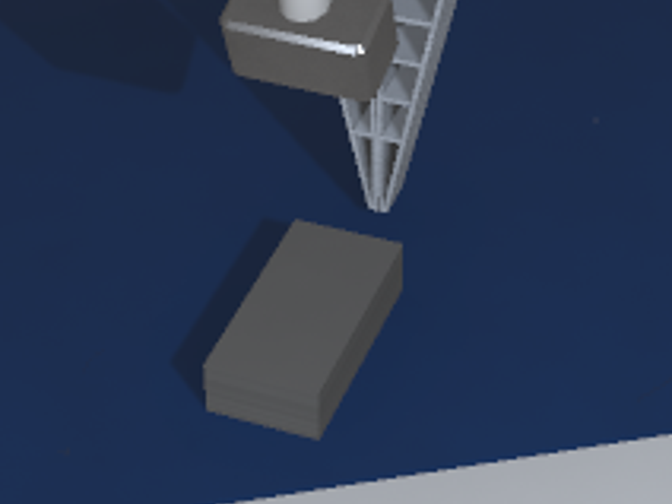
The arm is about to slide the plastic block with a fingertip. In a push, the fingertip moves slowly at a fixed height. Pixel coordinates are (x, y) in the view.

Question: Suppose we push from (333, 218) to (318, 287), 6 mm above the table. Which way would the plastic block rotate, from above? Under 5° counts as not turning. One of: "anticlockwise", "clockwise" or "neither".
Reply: neither
